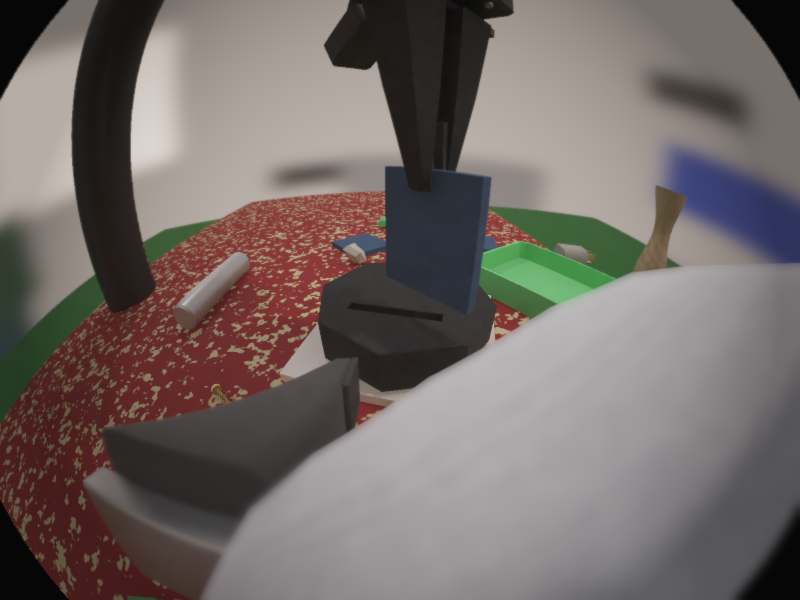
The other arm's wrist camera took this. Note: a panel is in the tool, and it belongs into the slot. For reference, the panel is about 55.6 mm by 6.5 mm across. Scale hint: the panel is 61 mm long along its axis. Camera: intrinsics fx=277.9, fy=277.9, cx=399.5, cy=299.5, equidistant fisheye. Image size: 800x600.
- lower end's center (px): [426, 291]
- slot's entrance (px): [394, 311]
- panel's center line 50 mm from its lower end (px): [431, 194]
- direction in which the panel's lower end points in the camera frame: [-0.01, 0.86, 0.52]
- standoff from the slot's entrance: 18.5 mm
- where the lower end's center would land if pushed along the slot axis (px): [424, 320]
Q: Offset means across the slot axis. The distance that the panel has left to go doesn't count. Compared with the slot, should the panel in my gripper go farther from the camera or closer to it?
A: It should go farther from the camera.
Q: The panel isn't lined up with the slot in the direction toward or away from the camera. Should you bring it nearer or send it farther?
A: Farther
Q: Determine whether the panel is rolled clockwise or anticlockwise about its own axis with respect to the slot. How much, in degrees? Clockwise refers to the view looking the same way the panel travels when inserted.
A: clockwise, 33 degrees
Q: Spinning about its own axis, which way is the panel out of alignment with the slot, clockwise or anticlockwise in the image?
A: It's out clockwise.
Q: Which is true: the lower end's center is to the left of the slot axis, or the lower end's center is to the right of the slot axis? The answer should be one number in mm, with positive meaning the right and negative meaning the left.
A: 17.1
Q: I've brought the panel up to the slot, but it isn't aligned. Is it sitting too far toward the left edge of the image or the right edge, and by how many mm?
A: The right edge, 17.1 mm
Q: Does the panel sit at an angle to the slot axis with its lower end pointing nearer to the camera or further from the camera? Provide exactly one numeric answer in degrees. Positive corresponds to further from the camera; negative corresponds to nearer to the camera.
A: 0
